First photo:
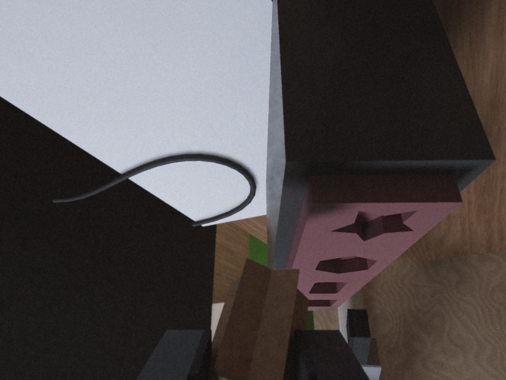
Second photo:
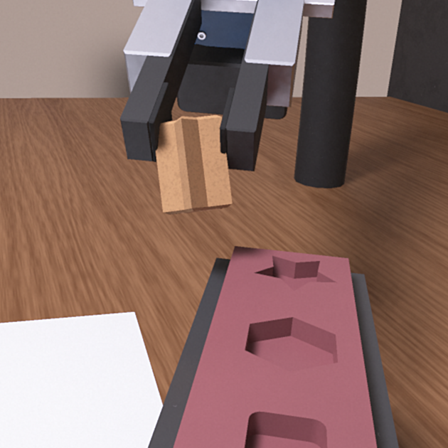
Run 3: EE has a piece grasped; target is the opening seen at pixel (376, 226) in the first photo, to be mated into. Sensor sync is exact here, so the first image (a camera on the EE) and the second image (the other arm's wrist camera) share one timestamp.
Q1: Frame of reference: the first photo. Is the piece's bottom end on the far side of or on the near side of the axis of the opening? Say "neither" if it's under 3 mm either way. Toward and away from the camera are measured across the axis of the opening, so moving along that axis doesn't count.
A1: near side
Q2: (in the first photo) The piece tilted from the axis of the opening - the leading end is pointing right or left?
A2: right
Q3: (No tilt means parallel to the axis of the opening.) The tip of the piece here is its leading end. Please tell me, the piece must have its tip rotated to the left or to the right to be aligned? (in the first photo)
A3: To the left.
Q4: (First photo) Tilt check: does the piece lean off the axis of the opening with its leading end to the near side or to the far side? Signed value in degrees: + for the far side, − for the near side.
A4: 21.3
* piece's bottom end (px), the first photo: (271, 280)
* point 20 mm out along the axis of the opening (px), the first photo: (385, 277)
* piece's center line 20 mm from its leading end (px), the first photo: (258, 335)
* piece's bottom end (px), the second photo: (199, 211)
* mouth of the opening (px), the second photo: (295, 272)
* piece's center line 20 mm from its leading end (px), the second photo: (194, 162)
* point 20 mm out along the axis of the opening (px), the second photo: (300, 226)
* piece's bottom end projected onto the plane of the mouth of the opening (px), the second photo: (197, 258)
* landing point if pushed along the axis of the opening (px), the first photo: (269, 224)
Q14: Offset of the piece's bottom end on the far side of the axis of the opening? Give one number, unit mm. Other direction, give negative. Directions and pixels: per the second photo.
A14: 4.9
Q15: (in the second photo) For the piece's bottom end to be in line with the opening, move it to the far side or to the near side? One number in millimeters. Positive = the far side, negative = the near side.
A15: -4.9
